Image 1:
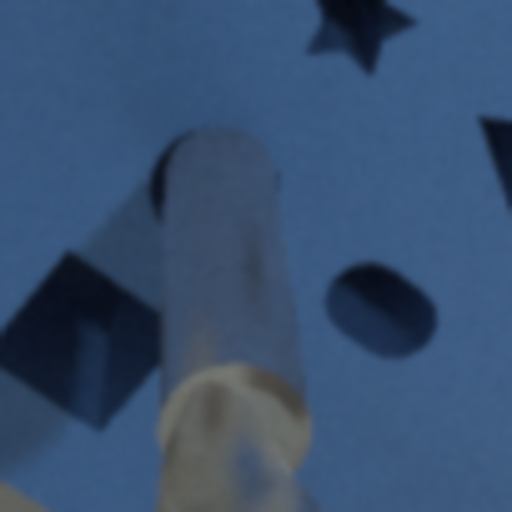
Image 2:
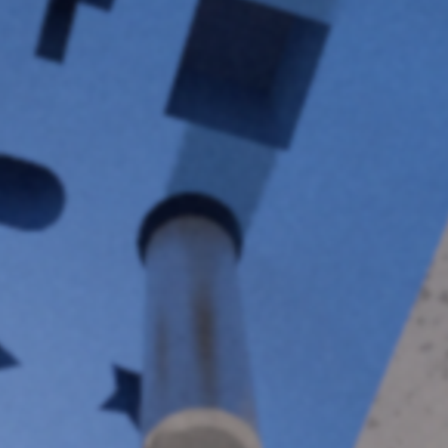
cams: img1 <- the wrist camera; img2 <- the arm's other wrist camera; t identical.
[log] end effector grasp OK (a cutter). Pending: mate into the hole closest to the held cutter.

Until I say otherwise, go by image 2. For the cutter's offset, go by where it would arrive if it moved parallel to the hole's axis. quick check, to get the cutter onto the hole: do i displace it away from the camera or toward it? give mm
toward the camera, 2 mm
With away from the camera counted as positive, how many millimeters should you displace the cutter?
-2 mm
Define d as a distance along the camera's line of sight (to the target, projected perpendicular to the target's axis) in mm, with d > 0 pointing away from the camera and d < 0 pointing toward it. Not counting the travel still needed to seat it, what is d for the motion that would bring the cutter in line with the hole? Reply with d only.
-2
